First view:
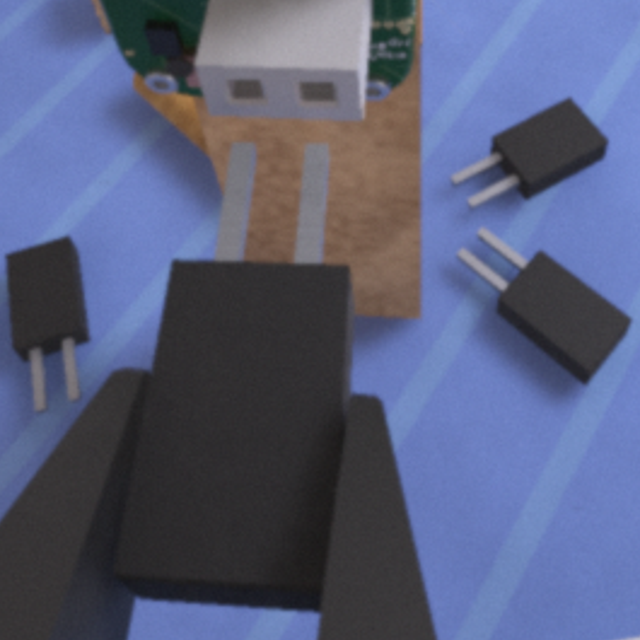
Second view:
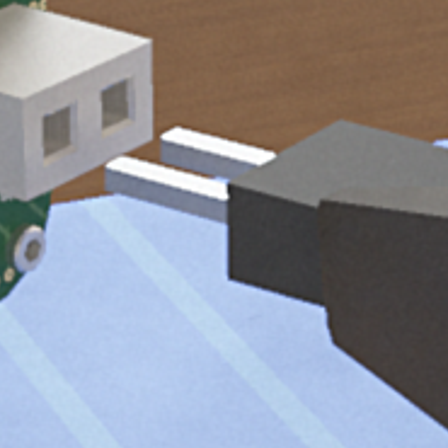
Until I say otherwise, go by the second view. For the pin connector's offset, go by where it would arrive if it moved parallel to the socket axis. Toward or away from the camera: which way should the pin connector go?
Toward the camera

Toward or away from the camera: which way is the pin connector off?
Away from the camera

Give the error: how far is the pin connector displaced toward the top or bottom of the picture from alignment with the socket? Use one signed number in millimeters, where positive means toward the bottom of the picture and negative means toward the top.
+2.1 mm

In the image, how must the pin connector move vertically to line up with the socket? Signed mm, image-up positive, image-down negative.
+2.1 mm
